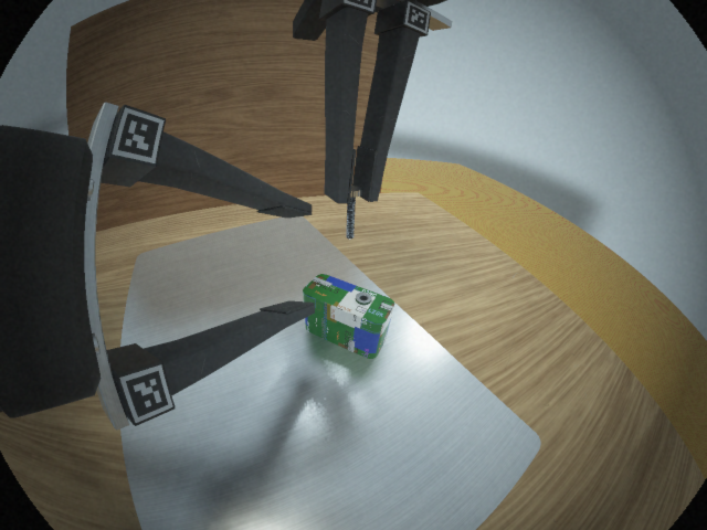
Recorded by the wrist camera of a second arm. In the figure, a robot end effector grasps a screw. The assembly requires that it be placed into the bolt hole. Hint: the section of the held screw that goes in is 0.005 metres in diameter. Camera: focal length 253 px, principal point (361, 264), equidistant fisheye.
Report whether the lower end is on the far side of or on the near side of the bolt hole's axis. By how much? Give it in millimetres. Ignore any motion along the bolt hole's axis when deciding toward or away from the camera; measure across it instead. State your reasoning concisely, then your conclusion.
Lower end at (349, 237), bolt hole at (363, 297)
Gap along the axis ≈ 40.8 mm
Pushed straight in, it lands at (345, 288)
Its miss has a component of 6.8 px to the far side
Scale that way ≈ 0.95 px/mm
Offset = 6.8 / 0.95 = 7.2 mm
Final answer: Far side, 7.2 mm
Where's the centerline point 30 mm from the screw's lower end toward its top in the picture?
(351, 190)
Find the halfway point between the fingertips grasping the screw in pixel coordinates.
(350, 197)
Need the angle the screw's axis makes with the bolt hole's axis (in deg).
3 degrees
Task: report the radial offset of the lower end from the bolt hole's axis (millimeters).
14.7 mm
